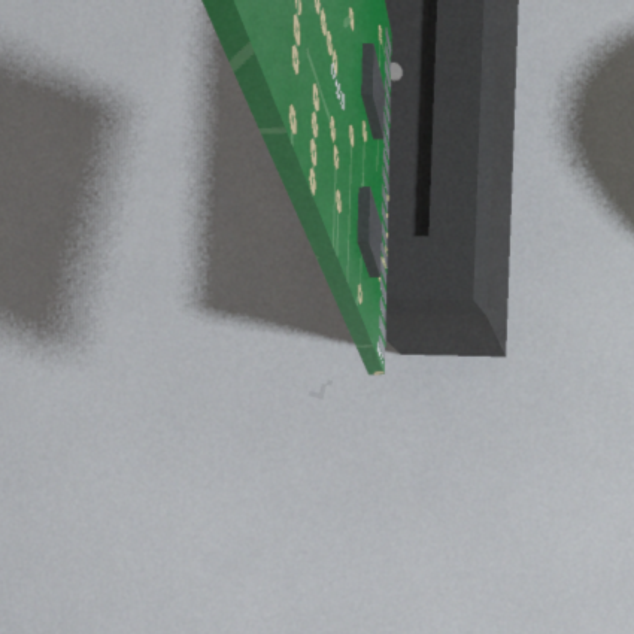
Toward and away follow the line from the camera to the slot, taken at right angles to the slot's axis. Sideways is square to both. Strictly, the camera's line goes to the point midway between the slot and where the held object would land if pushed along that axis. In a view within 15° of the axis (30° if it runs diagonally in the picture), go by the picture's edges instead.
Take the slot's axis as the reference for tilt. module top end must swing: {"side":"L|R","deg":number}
{"side":"L","deg":8}

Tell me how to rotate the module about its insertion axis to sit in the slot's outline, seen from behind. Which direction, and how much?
Clockwise, 3 degrees

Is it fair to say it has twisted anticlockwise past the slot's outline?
Yes

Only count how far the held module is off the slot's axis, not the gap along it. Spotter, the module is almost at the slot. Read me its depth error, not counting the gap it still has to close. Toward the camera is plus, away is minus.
+17.9 mm

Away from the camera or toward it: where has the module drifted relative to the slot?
Toward it

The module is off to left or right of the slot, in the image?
Left

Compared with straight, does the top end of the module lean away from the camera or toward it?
away
